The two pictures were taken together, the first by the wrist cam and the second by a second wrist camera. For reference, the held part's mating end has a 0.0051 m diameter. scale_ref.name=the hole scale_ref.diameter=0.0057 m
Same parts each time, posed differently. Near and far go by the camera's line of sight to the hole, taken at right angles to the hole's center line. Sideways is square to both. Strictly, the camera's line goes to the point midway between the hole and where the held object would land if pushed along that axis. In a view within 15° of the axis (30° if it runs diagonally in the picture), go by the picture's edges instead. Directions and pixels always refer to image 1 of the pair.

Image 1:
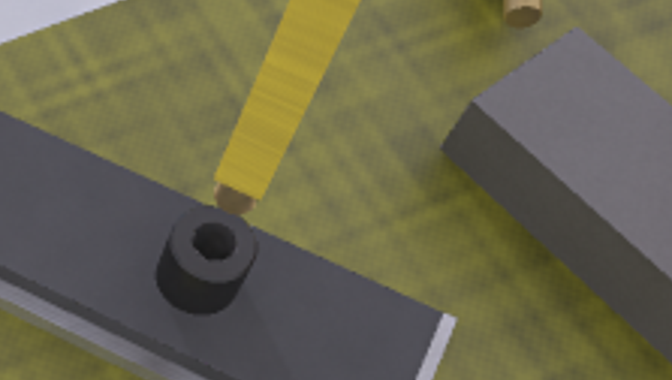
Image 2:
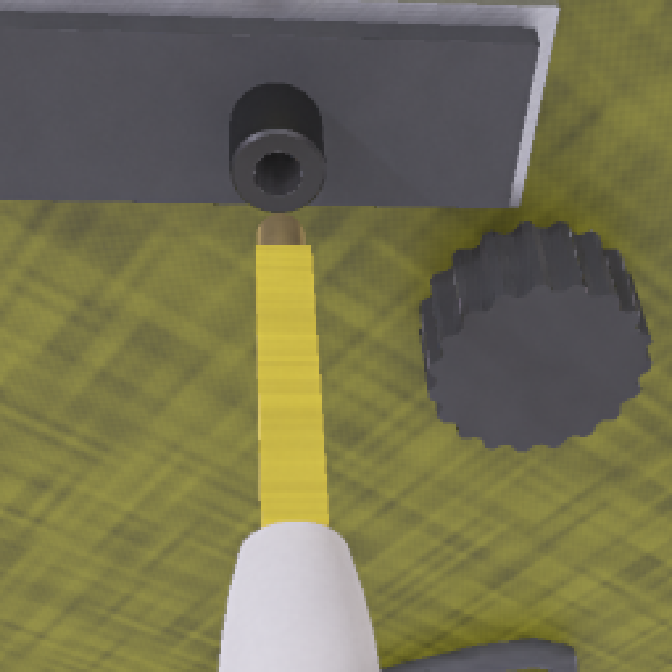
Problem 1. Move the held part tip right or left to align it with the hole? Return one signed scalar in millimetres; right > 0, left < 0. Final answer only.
0.0
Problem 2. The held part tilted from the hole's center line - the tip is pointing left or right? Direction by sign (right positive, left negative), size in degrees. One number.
0

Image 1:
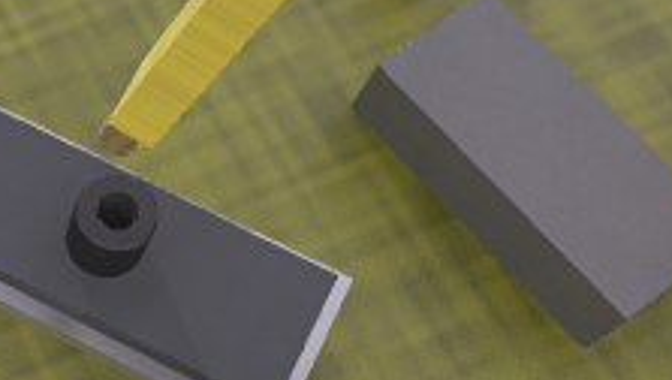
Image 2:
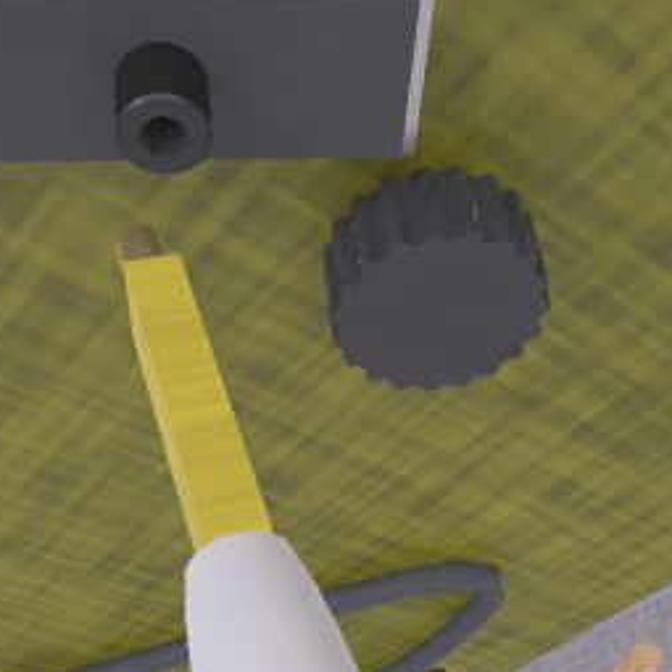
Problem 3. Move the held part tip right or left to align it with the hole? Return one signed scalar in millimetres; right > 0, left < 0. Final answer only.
3.1
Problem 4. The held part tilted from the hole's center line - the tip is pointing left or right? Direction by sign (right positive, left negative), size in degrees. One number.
-11

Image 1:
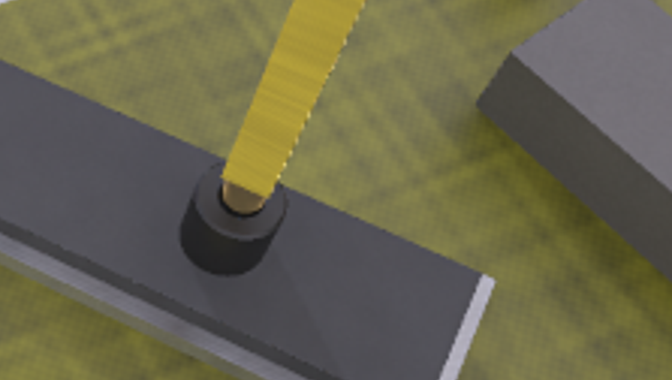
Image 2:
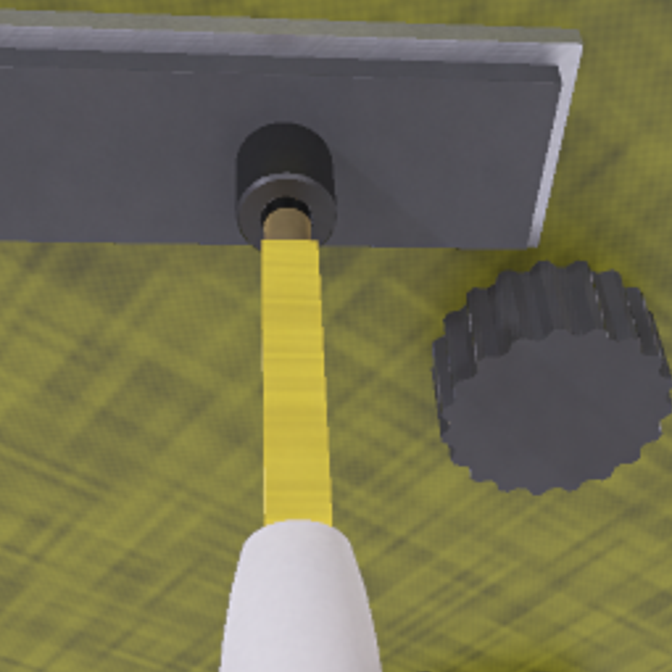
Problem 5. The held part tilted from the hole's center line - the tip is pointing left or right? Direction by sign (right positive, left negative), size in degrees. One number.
0

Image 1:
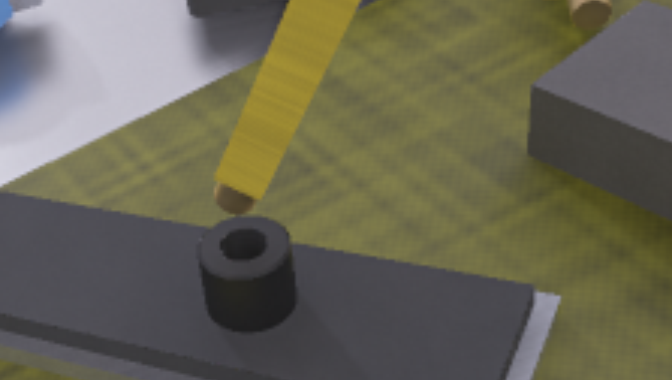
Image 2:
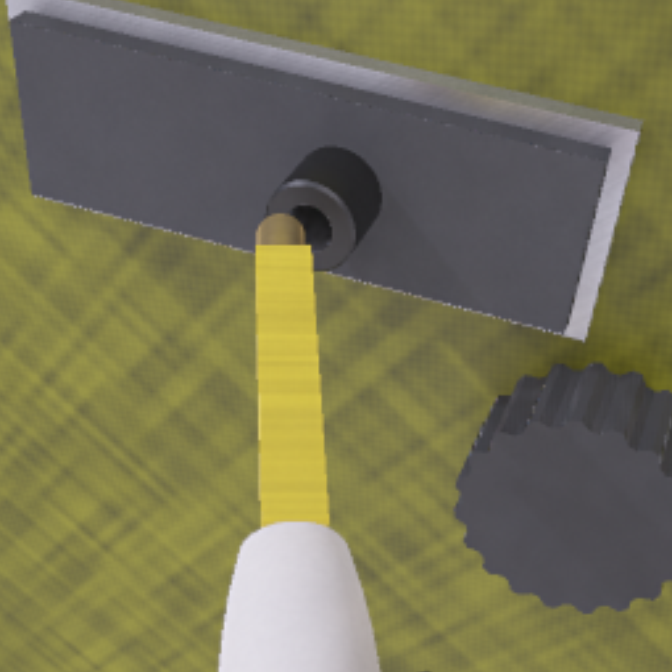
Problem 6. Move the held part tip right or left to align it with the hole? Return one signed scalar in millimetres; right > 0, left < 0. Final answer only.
0.2
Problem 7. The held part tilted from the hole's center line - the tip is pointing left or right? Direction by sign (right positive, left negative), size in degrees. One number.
-18
